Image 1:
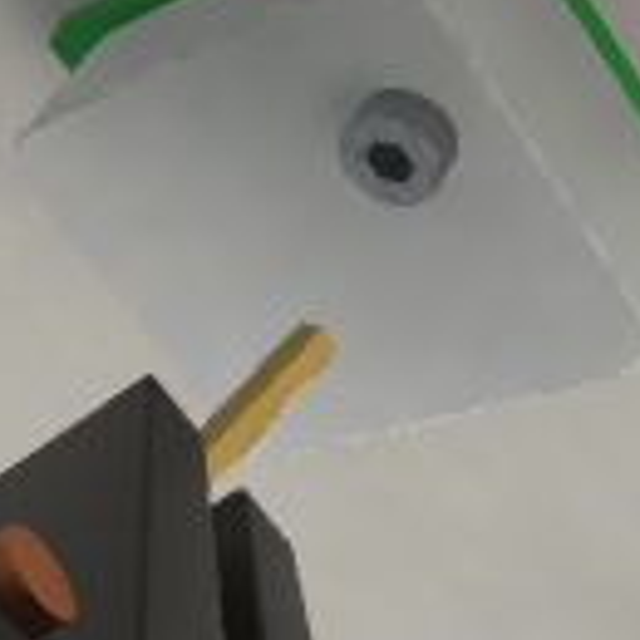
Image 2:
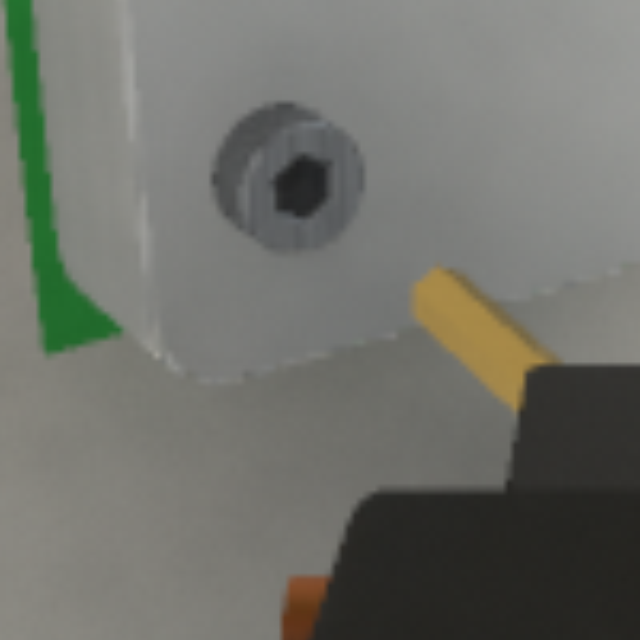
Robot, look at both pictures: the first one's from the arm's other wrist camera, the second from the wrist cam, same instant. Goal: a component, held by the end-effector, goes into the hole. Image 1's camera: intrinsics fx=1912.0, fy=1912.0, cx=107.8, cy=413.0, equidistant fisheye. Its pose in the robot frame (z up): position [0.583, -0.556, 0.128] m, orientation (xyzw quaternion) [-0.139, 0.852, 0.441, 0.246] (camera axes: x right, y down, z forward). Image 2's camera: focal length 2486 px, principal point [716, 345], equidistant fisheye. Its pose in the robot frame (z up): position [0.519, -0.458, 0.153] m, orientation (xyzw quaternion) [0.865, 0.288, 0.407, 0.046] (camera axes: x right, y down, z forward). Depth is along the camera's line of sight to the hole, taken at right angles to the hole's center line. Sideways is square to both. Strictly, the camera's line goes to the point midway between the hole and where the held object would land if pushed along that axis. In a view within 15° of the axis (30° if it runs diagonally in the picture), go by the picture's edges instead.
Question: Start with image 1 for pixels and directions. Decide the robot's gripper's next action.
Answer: Tilt the component's tail end 8° right and 4° to the far side, pivoting on its tip. Move the component 2.7 mm left and 1.9 mm to the far side. Then push it straight in.
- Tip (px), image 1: [315, 341]
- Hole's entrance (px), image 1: [387, 165]
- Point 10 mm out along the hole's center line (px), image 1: [340, 237]
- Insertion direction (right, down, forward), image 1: [0.47, -0.67, 0.58]
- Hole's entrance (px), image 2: [306, 190]
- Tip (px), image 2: [435, 292]
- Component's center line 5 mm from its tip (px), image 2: [479, 332]
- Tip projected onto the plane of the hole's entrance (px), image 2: [265, 180]
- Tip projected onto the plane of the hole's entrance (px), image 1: [422, 168]
